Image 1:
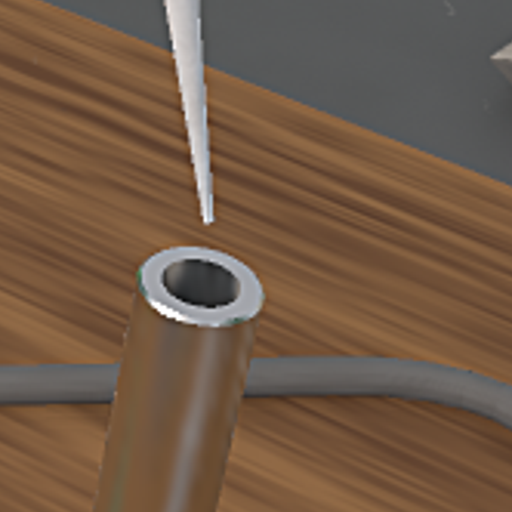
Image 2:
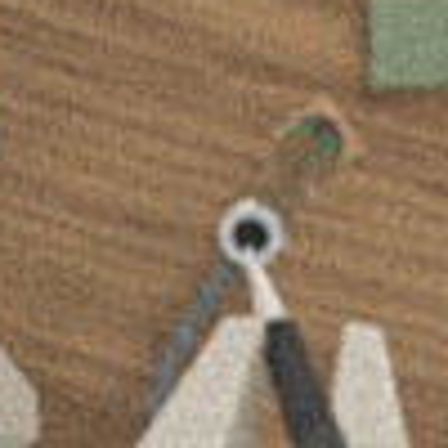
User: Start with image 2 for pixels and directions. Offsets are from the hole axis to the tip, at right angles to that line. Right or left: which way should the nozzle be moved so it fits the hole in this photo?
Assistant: left
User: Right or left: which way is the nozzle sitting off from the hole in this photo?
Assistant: right
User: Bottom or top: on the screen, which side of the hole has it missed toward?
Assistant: bottom
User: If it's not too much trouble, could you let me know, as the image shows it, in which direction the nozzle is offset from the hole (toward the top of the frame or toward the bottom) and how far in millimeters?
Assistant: Toward the bottom of the frame, 1.2 mm
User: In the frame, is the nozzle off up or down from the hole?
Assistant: down
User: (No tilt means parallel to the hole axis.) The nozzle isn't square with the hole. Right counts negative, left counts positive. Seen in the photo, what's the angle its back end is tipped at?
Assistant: -16°
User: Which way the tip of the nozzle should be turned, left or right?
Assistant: It should be turned to the right.
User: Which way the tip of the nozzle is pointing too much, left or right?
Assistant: It points too much to the left.
